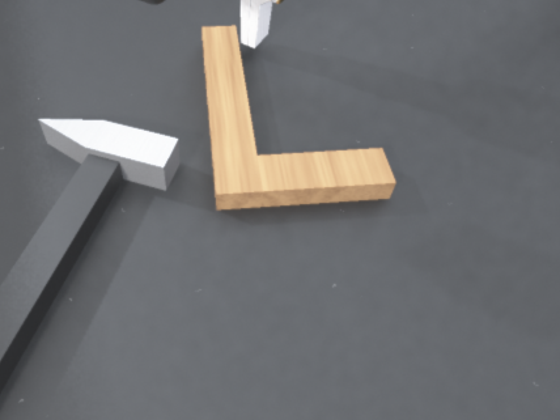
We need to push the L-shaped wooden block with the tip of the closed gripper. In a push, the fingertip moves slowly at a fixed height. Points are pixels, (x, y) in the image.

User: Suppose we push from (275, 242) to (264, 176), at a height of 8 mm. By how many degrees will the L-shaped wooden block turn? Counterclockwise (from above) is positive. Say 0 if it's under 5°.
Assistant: 0
